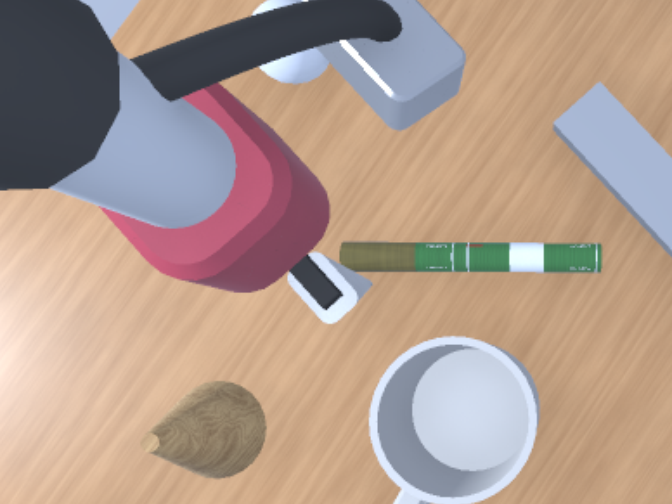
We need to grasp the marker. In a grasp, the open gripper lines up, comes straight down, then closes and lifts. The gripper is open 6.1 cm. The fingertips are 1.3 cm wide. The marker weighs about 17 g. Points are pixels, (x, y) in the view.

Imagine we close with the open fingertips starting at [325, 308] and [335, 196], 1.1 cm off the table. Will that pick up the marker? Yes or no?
No
